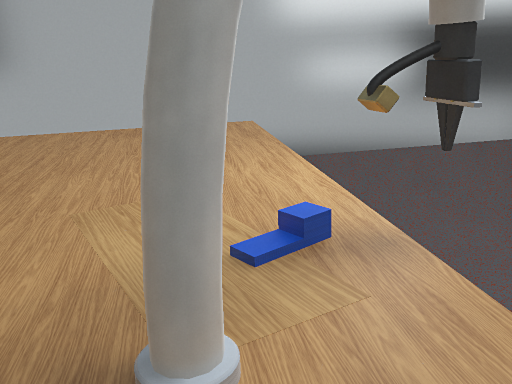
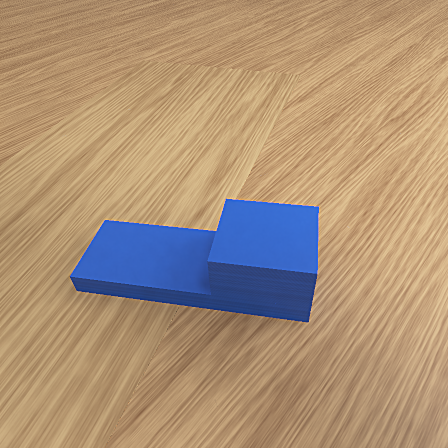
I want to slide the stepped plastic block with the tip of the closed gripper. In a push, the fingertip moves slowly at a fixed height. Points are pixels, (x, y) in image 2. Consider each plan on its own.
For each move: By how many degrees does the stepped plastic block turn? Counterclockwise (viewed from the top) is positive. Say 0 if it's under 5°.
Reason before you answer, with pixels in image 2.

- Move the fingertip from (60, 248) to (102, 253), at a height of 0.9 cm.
Center of mass: (225, 259)
The line of the push goes through the center of mass.
That leaves almost no lever to turn it.
Answer: 0

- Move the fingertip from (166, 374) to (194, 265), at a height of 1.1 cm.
Center of mass: (225, 259)
Looking along the push, its line passes 2.0 cm left of the center of mass.
Pushing on the left turns it clockwise.
Answer: -22

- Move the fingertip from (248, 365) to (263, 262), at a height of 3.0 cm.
Center of mass: (225, 259)
Looking along the push, its line passes 2.5 cm right of the center of mass.
Pushing on the right turns it counterclockwise.
Answer: 15
